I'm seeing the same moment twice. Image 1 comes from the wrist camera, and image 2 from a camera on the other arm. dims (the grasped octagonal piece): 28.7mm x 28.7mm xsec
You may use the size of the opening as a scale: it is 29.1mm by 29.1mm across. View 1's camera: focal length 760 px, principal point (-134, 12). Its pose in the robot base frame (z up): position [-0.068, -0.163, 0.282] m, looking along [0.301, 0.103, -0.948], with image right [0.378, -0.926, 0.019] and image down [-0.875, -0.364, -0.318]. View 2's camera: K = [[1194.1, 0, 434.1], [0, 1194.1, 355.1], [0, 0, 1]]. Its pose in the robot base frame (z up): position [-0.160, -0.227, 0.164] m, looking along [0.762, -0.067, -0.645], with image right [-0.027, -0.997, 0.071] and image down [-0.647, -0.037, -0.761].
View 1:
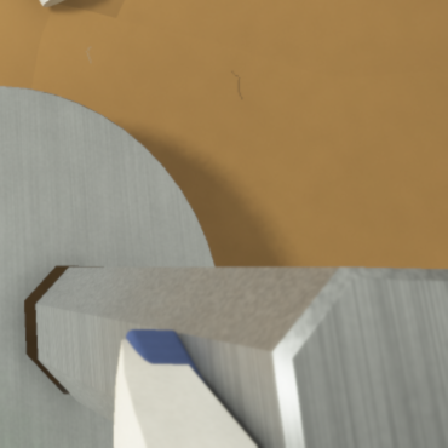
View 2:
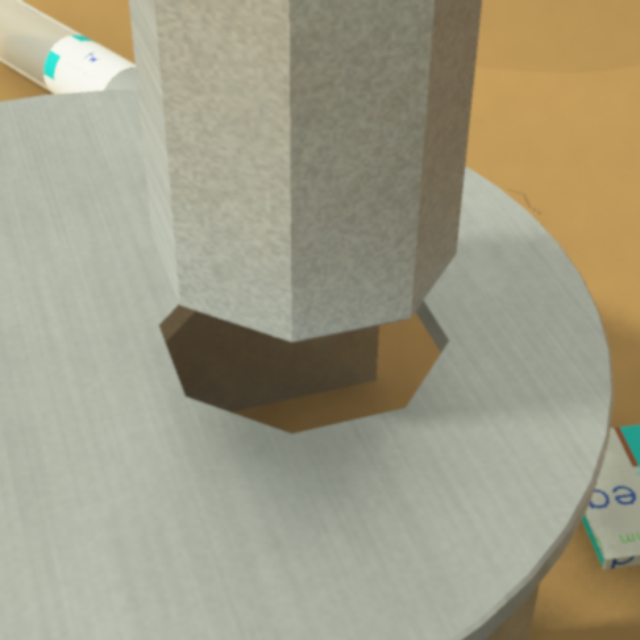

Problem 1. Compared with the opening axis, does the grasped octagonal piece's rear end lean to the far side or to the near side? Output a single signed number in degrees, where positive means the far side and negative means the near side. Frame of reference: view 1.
0
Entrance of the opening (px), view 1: (84, 328)
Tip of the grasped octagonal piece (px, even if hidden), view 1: (97, 332)
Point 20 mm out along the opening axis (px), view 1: (110, 335)
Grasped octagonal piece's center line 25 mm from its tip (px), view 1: (135, 342)
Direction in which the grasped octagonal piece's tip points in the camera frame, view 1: [-0.02, 0.32, 0.95]
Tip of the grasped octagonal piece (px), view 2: (305, 254)
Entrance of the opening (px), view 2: (304, 332)
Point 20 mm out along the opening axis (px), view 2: (305, 174)
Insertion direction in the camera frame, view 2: [-0.07, 0.76, 0.64]
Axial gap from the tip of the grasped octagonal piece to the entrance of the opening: 10 mm
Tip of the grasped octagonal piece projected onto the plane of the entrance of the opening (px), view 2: (305, 333)
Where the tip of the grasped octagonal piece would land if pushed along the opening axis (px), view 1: (84, 328)
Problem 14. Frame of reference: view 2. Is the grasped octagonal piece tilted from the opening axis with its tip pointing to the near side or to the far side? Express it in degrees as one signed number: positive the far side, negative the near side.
0
